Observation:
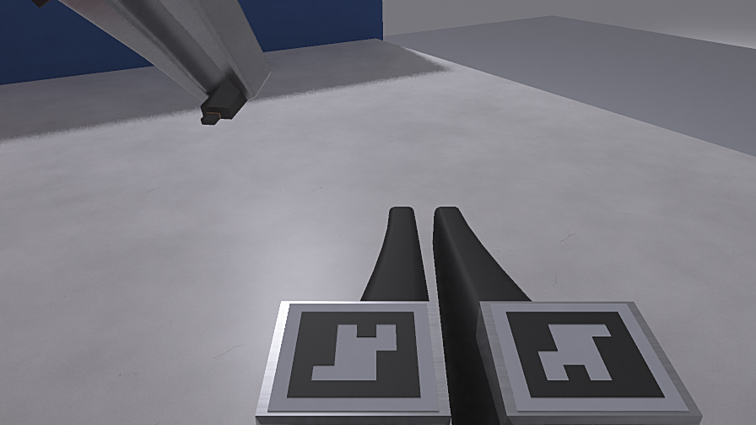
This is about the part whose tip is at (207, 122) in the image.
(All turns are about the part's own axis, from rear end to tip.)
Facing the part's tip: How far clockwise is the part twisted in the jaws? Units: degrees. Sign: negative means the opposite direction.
26
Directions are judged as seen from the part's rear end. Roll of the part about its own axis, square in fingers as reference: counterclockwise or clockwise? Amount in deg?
Counterclockwise, 26°
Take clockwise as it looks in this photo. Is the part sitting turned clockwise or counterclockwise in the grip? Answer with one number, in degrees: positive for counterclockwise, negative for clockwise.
-26
